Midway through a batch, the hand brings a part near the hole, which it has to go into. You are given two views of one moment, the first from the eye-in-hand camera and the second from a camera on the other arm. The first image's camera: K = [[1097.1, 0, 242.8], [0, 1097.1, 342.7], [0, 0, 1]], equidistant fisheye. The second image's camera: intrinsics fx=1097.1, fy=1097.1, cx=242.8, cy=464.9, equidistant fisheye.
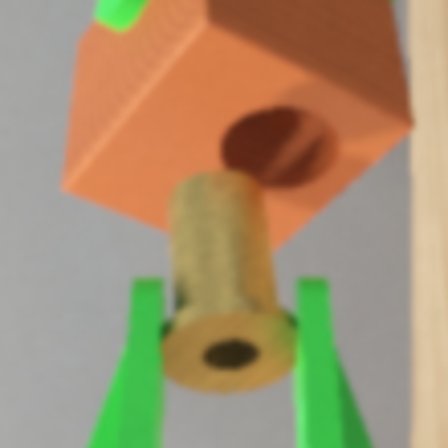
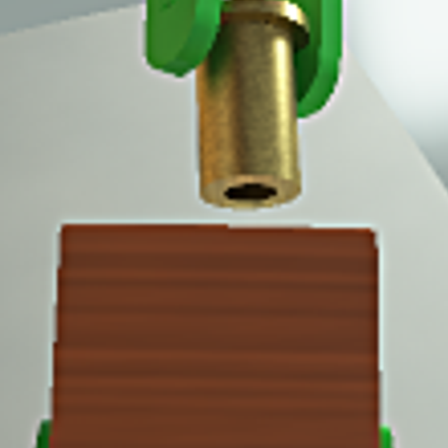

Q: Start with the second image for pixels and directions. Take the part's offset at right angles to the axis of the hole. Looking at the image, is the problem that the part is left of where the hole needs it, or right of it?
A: It's right of it.
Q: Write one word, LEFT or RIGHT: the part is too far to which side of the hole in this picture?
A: RIGHT
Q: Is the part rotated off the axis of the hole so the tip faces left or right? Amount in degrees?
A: 3° right
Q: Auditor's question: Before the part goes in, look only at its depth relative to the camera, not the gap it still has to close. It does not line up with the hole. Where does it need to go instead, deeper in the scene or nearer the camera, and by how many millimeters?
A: Nearer the camera, 3.6 mm
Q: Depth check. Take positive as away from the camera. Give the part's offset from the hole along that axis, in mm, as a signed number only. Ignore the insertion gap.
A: +3.6
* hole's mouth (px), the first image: (279, 149)
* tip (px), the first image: (216, 203)
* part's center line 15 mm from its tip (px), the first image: (226, 305)
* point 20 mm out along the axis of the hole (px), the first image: (287, 275)
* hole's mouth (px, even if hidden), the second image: (183, 262)
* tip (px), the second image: (250, 192)
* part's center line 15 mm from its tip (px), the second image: (245, 76)
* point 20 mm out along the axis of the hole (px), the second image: (188, 99)
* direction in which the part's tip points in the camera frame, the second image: [0.04, 0.99, -0.09]
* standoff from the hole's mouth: 0.98 cm
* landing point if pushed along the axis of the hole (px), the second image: (249, 273)
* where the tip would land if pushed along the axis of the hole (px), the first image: (215, 144)
